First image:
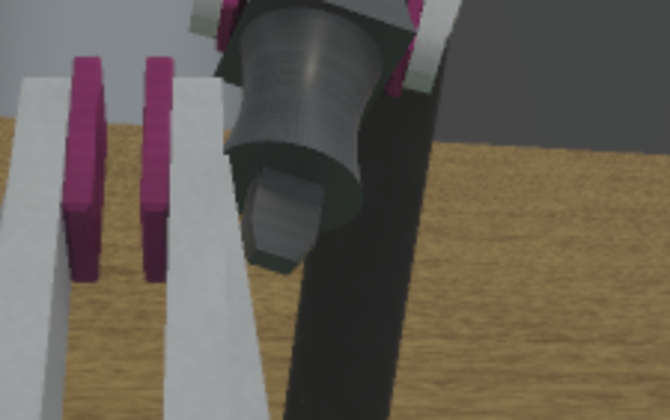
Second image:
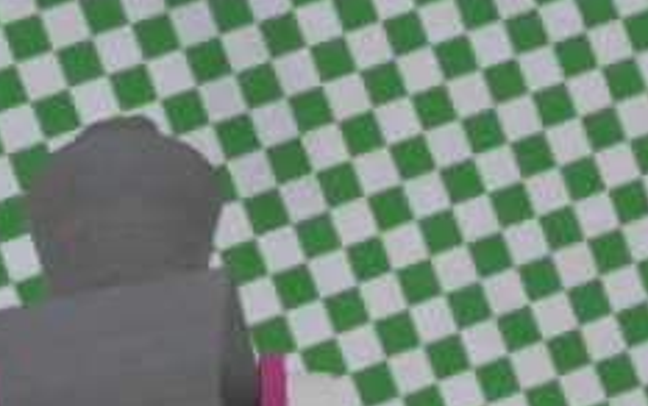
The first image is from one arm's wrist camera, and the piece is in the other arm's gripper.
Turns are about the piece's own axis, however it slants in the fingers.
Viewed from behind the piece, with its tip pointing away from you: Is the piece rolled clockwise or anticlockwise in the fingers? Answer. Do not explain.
Anticlockwise
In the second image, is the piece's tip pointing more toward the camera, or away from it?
Away
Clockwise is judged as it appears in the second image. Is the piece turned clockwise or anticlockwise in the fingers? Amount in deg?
Anticlockwise, 11 deg
